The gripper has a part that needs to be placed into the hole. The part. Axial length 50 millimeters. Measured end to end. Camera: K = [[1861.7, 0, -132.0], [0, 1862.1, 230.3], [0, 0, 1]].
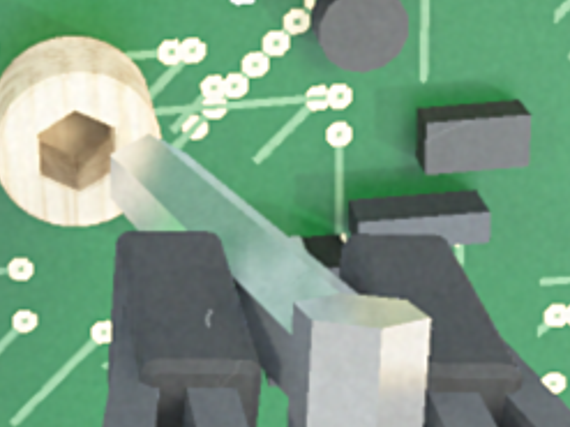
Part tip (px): [146, 174]
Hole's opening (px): [77, 152]
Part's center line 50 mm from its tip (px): [374, 392]
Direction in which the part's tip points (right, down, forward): [-0.06, -0.22, 0.97]
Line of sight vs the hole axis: 23.2°
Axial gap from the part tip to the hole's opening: 8.7 mm
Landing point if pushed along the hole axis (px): [134, 128]

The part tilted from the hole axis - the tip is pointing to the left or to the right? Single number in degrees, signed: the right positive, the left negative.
-8.1

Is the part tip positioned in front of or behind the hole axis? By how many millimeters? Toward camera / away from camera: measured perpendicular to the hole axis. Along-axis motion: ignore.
In front, 1.0 mm

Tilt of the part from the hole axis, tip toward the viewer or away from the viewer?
Away

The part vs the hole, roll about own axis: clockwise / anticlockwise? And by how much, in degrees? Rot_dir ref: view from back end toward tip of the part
Clockwise, 6.0°
